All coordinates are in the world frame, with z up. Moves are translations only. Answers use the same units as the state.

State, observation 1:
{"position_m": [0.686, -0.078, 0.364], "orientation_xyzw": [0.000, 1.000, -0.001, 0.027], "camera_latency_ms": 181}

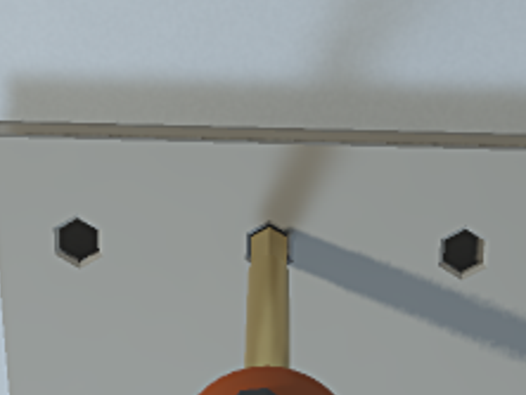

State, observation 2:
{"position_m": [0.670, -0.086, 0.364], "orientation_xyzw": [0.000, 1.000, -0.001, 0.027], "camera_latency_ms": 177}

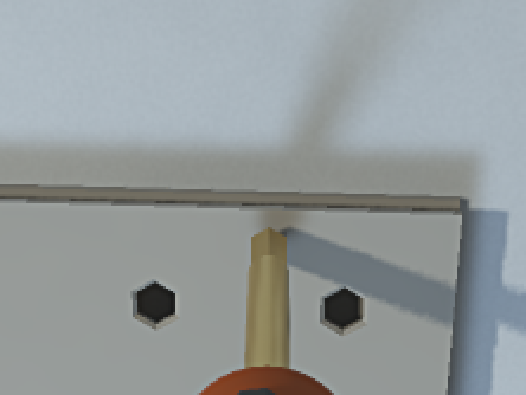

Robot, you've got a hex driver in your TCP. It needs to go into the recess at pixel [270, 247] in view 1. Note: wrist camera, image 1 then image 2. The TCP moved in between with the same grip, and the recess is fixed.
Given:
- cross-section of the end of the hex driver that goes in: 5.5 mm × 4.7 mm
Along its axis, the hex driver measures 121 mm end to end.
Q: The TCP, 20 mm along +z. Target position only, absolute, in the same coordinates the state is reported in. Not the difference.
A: [0.670, -0.086, 0.384]
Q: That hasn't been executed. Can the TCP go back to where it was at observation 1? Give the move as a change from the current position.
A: [0.016, 0.008, 0.000]
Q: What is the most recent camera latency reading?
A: 177 ms
